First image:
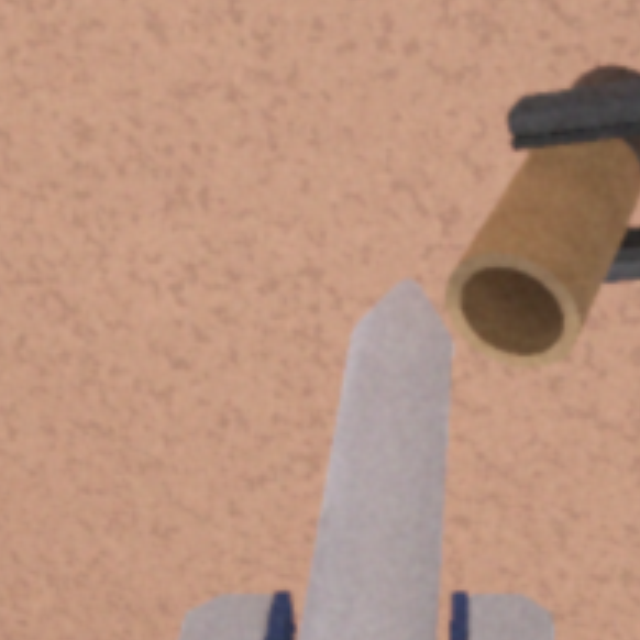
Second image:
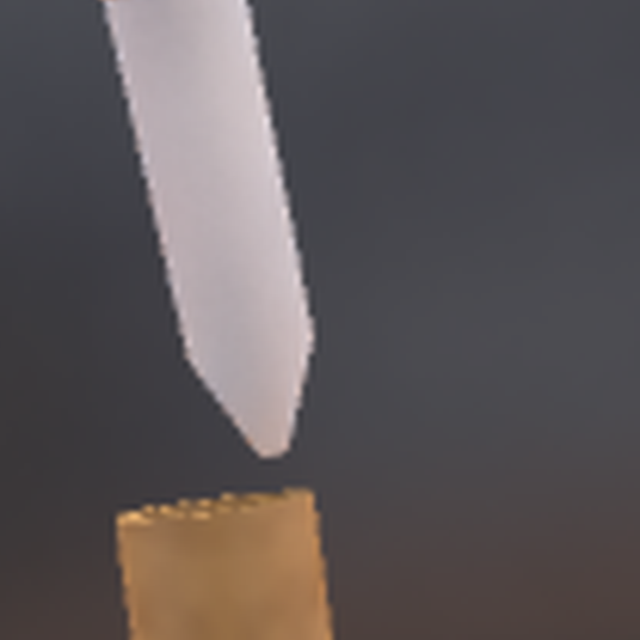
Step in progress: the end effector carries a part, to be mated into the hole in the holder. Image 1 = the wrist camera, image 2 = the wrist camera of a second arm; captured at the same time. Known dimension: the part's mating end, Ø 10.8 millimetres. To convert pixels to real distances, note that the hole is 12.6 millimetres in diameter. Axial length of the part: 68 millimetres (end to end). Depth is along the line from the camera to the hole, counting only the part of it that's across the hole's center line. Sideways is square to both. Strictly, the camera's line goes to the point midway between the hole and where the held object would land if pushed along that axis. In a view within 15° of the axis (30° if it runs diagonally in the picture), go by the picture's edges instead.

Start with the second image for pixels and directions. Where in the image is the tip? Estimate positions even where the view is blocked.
(273, 450)
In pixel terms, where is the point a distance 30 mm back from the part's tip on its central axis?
(199, 110)
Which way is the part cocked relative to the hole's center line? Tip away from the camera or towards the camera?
Away
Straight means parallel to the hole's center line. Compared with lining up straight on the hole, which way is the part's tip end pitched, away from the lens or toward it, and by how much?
Away from the lens, 19°
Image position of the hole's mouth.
(214, 505)
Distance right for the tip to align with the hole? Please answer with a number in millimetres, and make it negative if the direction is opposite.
-5.6
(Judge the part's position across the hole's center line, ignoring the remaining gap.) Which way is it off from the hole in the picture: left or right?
Right
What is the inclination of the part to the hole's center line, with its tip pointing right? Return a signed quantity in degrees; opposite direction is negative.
5
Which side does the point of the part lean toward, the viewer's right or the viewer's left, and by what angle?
The viewer's right, 5°
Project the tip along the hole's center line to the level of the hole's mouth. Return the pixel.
(278, 489)
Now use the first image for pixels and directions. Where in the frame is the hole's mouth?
(511, 312)
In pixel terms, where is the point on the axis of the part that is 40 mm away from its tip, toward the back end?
(373, 595)
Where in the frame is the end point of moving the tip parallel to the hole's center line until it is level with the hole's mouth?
(420, 270)
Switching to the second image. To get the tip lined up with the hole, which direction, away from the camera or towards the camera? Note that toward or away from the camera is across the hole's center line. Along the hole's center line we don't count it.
Towards
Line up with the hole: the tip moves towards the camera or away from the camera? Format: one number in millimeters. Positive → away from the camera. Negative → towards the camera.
-10.0
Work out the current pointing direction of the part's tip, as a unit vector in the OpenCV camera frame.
[0.19, 0.90, 0.40]
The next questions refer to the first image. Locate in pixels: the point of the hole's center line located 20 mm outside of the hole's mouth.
(445, 433)
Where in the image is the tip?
(408, 288)
